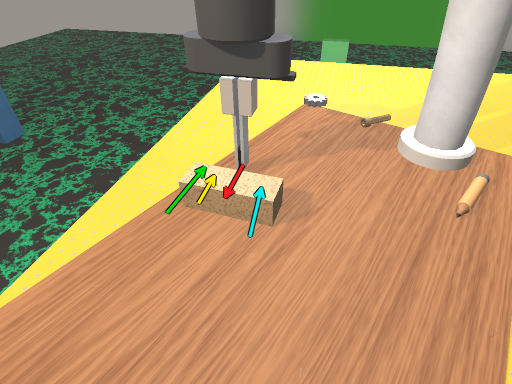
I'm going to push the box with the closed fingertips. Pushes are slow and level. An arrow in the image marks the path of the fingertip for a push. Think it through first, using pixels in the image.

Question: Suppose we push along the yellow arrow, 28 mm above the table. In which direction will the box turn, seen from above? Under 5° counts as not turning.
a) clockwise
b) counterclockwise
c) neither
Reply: Center of mass: [232, 192]
Path: [199, 202] to [214, 176]
Looking along the push, its line passes 22 mm left of the center of mass.
Pushing on the left turns it clockwise.
Answer: a
